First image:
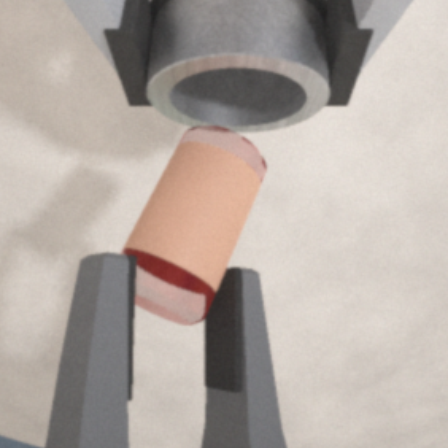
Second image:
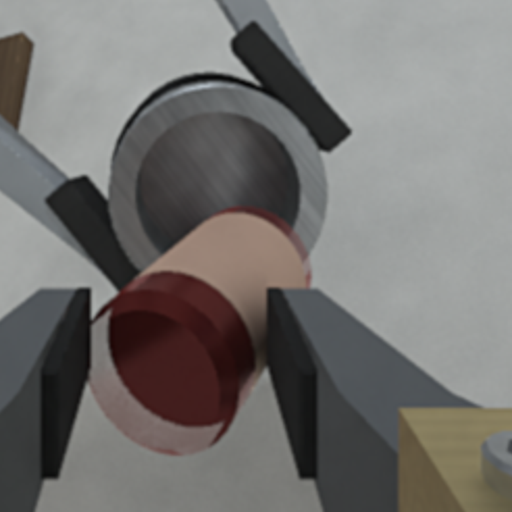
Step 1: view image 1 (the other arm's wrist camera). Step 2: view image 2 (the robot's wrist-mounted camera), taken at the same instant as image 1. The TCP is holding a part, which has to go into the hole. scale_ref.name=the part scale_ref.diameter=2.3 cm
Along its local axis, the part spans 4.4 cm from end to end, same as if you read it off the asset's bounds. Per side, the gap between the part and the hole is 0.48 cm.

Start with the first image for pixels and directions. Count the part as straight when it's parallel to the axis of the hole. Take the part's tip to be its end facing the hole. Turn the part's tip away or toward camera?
toward
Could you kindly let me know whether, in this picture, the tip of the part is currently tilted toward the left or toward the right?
The tip is tilted toward the right.
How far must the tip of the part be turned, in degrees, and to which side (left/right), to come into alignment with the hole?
21.1 degrees, left
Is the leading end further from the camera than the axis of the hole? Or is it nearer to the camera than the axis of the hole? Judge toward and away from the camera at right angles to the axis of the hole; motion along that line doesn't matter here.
further
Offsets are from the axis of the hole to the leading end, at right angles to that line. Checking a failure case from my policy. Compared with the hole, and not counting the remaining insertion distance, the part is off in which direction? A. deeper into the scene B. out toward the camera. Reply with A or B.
A
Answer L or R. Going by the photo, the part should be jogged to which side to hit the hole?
R
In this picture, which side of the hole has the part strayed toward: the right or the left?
It has strayed toward the left.
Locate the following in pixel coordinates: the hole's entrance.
(238, 100)
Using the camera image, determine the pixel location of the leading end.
(227, 148)
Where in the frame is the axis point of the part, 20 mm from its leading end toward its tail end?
(195, 215)
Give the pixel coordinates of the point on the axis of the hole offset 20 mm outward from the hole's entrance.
(237, 182)
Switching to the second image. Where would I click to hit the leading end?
(253, 263)
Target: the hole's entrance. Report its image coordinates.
(218, 194)
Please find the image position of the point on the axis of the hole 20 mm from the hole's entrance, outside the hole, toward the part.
(224, 216)
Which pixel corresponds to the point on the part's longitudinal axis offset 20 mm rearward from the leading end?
(216, 306)
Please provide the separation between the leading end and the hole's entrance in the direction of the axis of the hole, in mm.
7.6 mm
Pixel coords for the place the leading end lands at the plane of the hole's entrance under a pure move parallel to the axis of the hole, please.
(249, 252)
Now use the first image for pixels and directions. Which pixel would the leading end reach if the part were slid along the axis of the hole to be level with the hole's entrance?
(227, 121)
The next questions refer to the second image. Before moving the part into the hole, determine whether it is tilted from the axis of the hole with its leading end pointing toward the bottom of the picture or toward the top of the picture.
up
